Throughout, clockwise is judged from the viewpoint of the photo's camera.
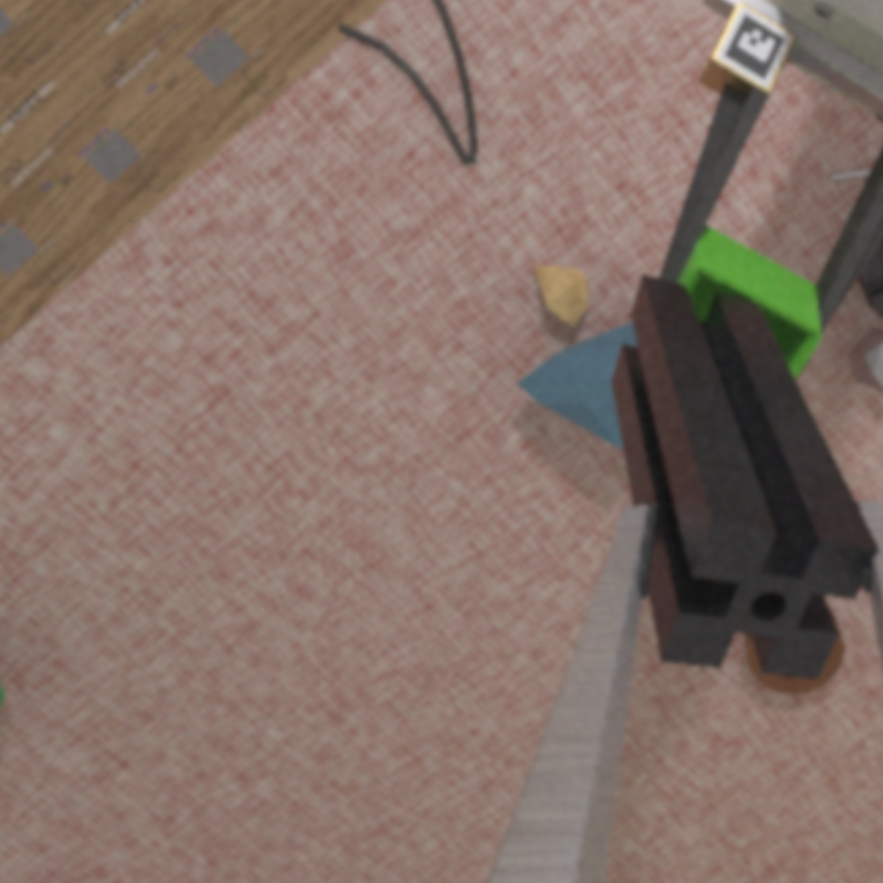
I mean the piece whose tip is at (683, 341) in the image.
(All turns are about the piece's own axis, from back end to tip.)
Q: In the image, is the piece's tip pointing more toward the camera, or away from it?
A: away
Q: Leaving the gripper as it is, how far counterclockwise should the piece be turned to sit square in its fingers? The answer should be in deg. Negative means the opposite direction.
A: 20
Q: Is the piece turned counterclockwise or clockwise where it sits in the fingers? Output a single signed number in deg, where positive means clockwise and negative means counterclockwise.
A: 20
